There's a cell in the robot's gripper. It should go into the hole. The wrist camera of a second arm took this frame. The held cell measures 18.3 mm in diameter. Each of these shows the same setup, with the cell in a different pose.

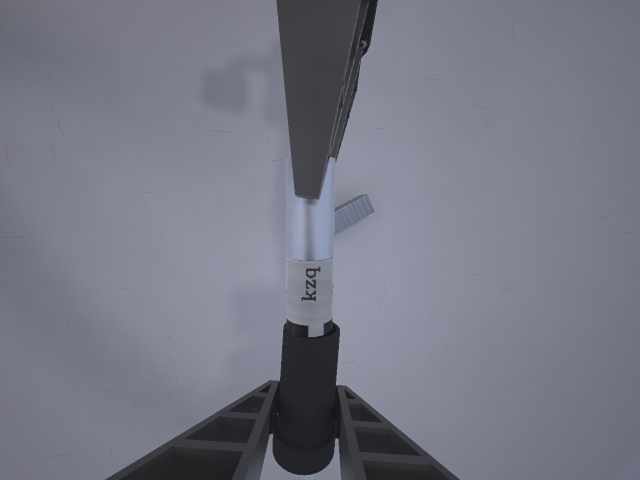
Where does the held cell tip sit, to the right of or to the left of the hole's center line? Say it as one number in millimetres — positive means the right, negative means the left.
-1
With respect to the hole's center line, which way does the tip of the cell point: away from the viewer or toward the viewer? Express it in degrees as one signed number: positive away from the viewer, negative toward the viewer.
3
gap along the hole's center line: 1 mm

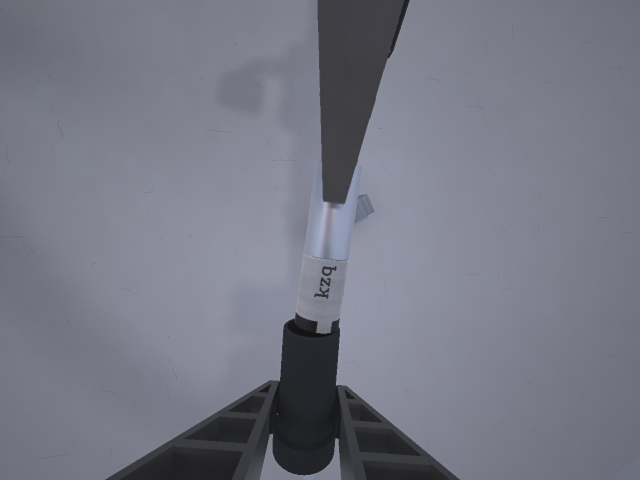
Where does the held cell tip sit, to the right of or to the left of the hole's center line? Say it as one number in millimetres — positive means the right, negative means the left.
2
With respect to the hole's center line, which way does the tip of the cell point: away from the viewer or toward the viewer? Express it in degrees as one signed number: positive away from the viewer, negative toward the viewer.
0
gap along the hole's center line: 1 mm

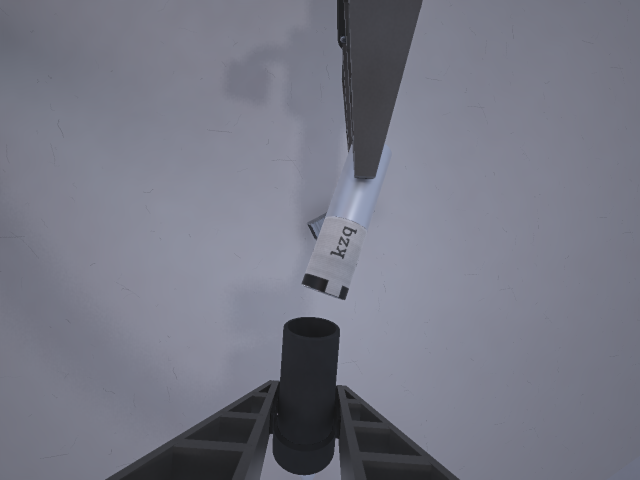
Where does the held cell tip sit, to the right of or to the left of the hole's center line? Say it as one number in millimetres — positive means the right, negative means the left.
3
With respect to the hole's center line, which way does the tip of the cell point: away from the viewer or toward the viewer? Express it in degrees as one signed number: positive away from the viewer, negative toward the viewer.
-16
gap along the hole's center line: 15 mm

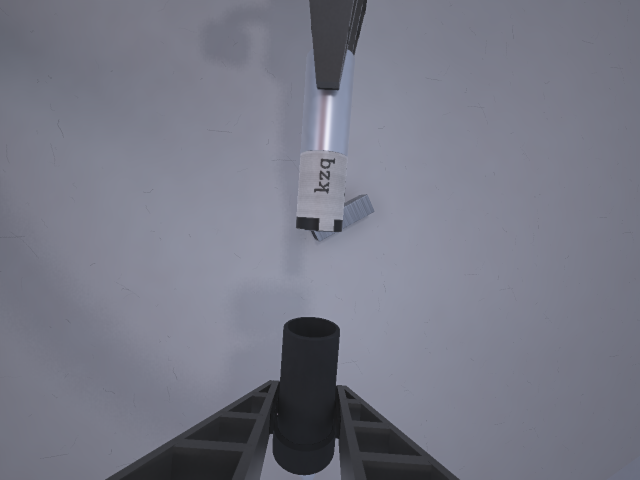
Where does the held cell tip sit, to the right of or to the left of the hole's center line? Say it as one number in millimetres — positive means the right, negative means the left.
0
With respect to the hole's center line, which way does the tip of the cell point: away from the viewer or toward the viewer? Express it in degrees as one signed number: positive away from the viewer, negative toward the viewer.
0
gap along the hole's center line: 39 mm

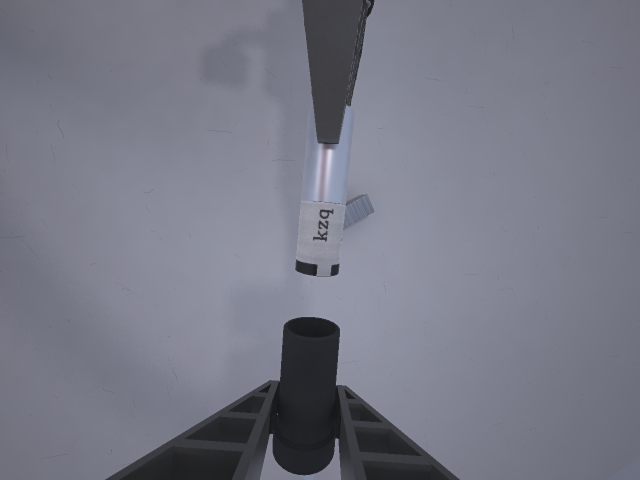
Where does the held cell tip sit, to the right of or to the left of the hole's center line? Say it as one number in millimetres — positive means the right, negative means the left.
0
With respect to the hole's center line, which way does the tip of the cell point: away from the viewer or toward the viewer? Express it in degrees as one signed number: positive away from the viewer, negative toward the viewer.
1
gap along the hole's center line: 22 mm
